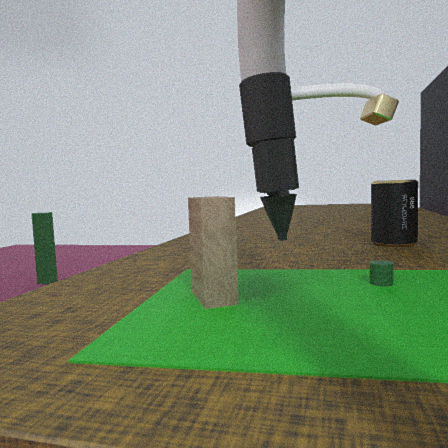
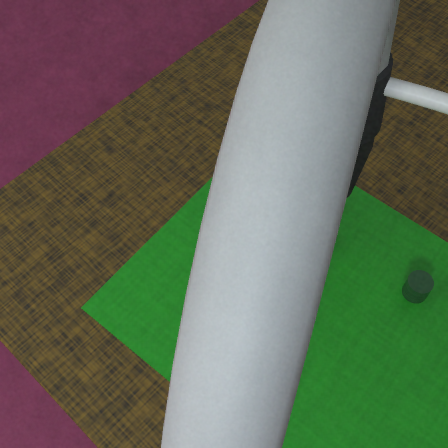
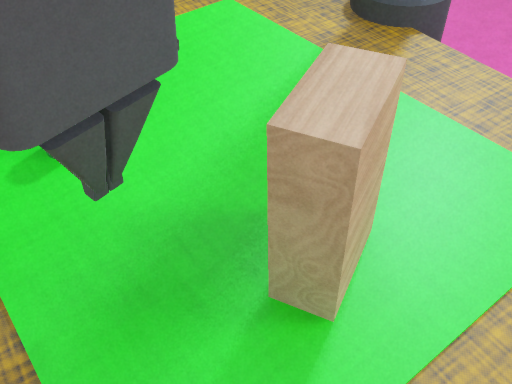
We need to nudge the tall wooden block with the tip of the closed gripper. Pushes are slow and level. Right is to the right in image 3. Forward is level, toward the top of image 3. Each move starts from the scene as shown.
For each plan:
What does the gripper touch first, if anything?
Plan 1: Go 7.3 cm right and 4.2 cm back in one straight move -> The tall wooden block
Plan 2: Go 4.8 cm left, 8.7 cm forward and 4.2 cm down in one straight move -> The cylinder
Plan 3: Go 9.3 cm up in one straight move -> Nothing
